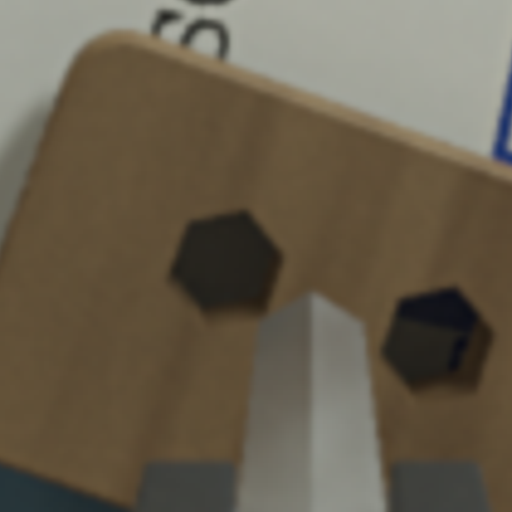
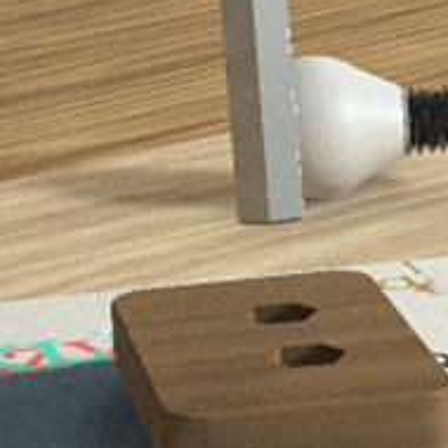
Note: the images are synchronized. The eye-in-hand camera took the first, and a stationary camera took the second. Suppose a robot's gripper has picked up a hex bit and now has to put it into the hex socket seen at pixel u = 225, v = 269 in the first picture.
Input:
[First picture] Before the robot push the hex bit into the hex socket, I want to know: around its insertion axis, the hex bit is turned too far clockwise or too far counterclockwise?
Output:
Too far counterclockwise
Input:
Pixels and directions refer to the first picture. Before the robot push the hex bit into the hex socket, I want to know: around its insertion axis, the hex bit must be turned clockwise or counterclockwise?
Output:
Clockwise
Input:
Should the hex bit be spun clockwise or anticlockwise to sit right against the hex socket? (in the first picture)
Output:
clockwise
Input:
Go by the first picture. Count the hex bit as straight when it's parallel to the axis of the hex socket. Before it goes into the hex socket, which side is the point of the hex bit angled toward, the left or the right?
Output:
It's angled toward the right.
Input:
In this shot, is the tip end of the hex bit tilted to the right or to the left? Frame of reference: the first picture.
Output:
It's tilted to the right.
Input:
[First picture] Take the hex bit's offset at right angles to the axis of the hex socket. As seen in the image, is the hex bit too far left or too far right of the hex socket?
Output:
Too far right
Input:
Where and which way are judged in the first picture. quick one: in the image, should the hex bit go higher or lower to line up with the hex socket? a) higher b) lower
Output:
a
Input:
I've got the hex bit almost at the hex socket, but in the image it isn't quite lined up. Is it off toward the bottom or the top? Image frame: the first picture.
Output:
bottom
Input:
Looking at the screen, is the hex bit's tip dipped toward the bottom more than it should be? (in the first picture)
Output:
Yes
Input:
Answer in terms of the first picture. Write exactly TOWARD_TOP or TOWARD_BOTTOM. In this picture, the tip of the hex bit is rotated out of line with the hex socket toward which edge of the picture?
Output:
TOWARD_BOTTOM
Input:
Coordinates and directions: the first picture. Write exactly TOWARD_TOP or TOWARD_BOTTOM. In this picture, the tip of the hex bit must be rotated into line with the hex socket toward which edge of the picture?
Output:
TOWARD_TOP
